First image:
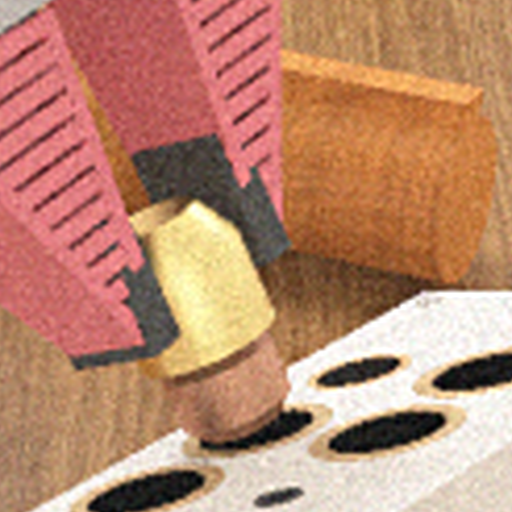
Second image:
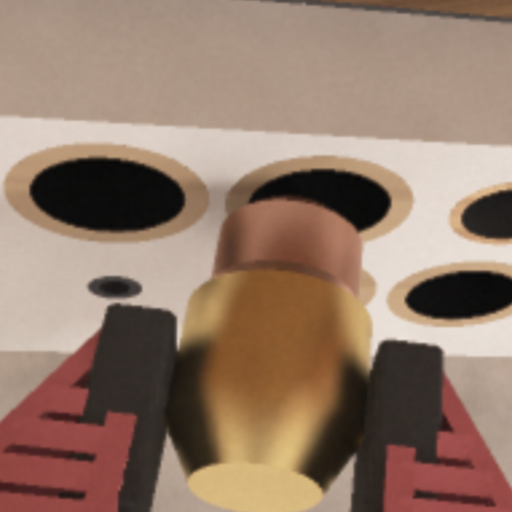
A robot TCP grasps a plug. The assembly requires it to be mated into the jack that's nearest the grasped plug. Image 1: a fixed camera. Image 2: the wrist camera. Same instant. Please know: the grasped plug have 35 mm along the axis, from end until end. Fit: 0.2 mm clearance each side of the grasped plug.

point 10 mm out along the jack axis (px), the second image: [322, 276]
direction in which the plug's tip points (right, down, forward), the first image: [0.41, 0.87, 0.29]

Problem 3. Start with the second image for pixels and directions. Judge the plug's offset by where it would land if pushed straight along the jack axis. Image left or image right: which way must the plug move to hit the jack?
Image right

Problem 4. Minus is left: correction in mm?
3.4 mm
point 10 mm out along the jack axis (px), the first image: [241, 369]
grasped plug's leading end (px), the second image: [294, 226]
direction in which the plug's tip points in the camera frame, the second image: [0.04, -0.81, 0.59]
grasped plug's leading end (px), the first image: [244, 422]
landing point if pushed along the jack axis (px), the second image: [293, 209]

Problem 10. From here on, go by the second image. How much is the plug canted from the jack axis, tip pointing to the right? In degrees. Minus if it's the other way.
+7.6

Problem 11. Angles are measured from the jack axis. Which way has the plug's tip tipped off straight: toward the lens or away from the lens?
Away from the lens, by 7.1°.

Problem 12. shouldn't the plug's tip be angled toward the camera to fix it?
yes
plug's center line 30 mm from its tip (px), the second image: [262, 445]
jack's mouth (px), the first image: [256, 430]
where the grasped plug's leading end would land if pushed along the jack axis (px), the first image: [248, 438]
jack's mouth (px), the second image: [320, 206]
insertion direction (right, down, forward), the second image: [-0.08, -0.88, 0.48]

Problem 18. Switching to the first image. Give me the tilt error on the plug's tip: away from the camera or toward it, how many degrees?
Away from the camera, 2.1°

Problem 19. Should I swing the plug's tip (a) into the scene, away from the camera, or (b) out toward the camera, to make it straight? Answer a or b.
b
